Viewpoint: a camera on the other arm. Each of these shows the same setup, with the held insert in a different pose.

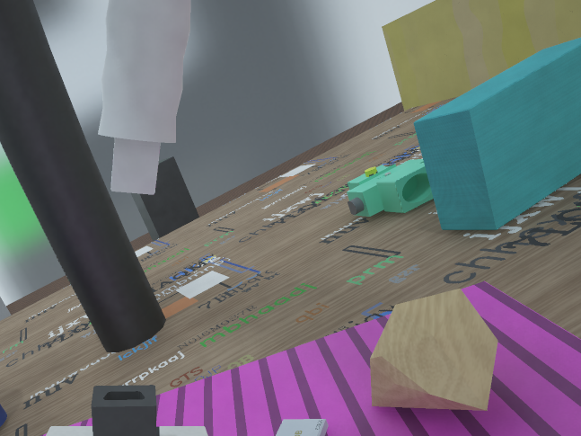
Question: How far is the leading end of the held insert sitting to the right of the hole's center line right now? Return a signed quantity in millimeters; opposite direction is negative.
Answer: 1.6
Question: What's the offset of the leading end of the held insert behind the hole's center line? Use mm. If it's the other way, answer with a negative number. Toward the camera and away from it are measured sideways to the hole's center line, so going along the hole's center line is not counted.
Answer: -0.8

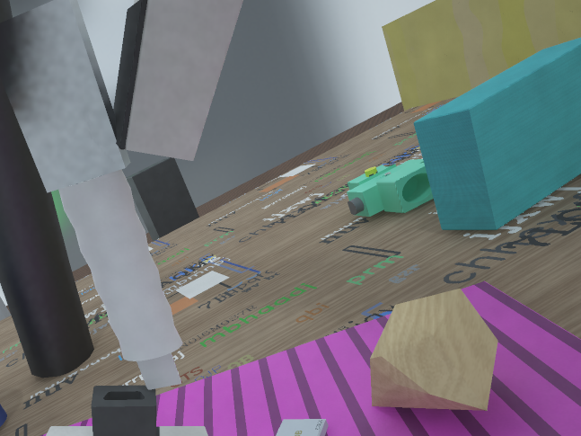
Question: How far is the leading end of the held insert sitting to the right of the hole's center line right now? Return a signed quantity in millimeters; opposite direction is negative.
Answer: 6.1
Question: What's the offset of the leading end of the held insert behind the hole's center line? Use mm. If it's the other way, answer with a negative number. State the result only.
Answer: 1.5

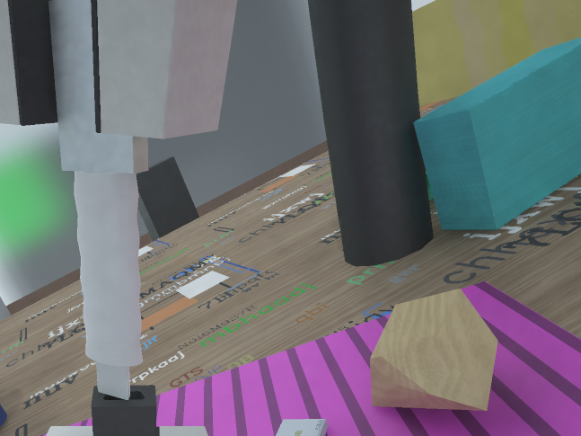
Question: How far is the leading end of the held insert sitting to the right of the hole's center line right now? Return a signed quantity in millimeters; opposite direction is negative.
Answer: -1.3
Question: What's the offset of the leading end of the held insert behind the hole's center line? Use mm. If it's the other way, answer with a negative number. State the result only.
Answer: 0.2

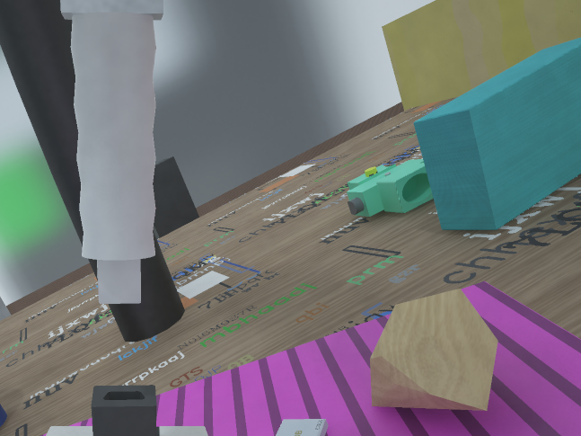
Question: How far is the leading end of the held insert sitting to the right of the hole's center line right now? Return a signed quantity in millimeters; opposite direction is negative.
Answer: -0.3
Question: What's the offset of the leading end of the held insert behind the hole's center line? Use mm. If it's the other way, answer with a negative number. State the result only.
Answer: -2.8

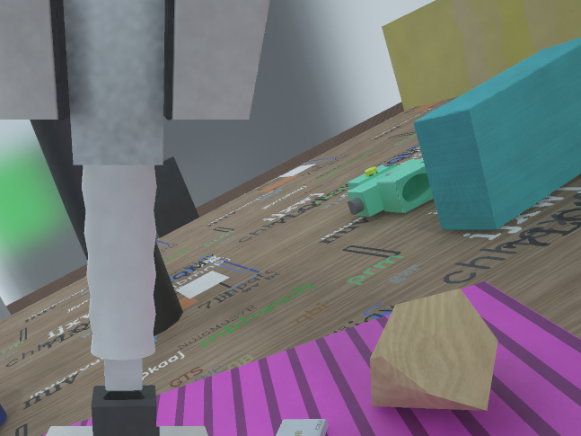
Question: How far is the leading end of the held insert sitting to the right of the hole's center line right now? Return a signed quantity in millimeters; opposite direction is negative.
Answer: 0.0
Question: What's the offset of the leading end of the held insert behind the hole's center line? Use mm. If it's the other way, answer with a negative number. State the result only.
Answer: 0.0

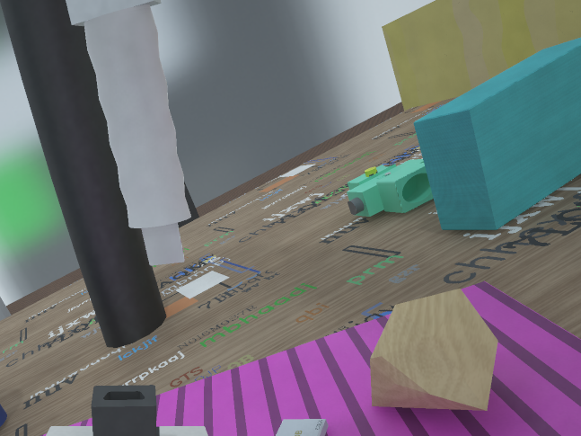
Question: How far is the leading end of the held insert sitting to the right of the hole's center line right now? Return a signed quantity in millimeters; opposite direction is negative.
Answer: 6.5
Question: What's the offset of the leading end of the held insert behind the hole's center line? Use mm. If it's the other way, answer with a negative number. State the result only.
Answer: 7.4

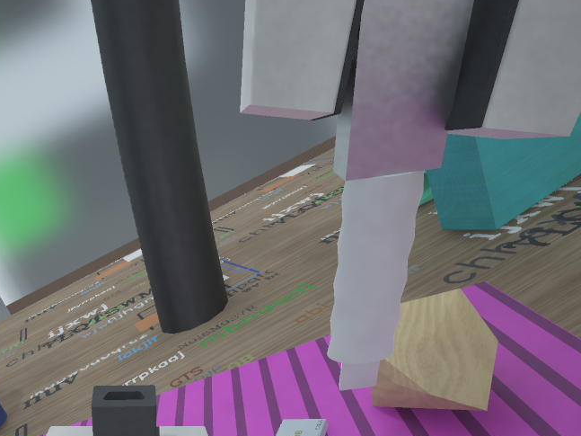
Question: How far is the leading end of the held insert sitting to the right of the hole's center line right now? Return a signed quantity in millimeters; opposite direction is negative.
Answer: 33.2
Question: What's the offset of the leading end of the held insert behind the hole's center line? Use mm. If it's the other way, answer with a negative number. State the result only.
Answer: 7.4

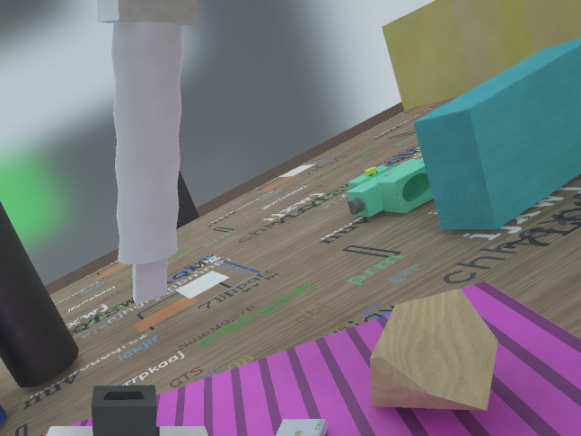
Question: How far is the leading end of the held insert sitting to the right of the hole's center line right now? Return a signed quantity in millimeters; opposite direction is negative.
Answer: 3.6
